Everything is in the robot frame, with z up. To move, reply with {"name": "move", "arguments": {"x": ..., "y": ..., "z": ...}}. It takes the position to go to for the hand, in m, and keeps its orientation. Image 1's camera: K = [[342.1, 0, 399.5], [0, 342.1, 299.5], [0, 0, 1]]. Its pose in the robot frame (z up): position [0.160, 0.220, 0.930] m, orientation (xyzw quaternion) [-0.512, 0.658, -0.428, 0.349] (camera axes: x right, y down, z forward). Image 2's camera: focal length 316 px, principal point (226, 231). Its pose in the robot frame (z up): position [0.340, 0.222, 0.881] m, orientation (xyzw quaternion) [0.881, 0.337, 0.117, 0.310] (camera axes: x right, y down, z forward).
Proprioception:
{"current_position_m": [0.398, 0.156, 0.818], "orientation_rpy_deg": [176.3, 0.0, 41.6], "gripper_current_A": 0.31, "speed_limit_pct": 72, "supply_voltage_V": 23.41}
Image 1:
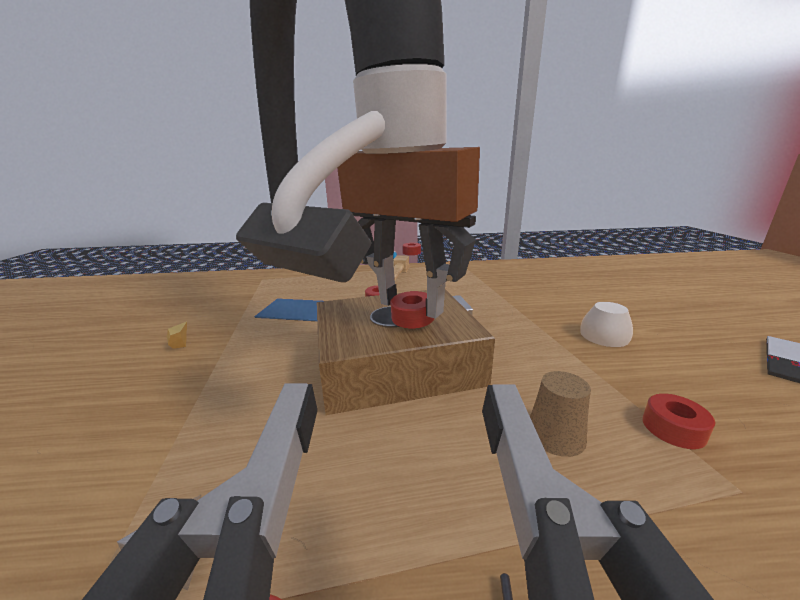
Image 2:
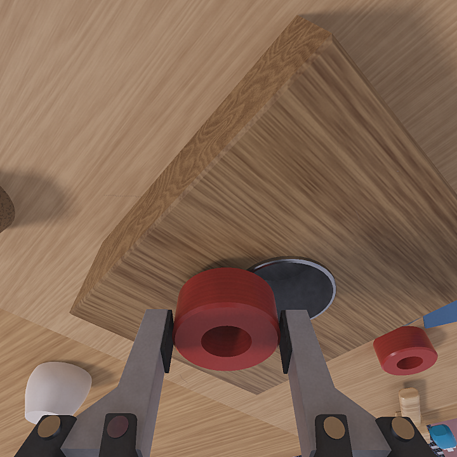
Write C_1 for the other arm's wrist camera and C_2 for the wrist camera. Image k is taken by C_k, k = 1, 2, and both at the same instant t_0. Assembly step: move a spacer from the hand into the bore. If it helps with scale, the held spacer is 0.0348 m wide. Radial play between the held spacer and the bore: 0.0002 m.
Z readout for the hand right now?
0.818

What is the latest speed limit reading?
72%

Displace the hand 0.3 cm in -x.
{"name": "move", "arguments": {"x": 0.395, "y": 0.156, "z": 0.818}}
